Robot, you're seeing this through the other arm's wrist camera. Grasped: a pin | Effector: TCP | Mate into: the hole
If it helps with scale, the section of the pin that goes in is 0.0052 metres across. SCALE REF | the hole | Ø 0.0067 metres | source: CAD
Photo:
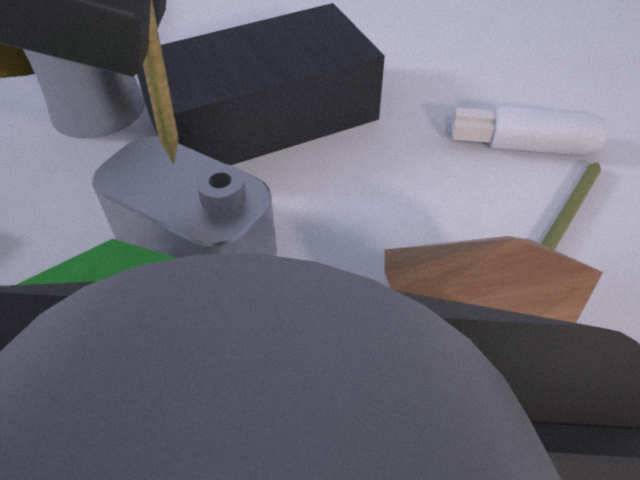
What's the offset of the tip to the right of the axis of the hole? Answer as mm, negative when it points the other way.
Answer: -11.7
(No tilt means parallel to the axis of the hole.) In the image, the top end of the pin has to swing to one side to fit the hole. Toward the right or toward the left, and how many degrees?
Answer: Toward the left, 3°
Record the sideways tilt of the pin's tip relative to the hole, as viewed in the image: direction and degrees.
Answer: Left, 3°
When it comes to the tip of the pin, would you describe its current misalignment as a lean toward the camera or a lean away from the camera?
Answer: Toward
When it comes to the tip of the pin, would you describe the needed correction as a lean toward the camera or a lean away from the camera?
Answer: Away
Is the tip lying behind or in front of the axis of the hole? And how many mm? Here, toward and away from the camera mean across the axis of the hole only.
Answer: 4.7 mm behind
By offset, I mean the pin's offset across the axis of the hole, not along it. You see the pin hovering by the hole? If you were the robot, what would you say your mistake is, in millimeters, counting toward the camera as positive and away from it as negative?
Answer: -4.7 mm
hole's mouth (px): (220, 180)
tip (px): (173, 162)
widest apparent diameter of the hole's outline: 23 px
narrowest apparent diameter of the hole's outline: 16 px
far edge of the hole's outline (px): (218, 172)
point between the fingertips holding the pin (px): (154, 13)
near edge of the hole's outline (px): (222, 188)
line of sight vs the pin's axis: 57°
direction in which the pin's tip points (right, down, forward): [0.01, 0.75, 0.66]
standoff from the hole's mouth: 6.1 mm
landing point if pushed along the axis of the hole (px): (177, 178)
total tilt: 8°
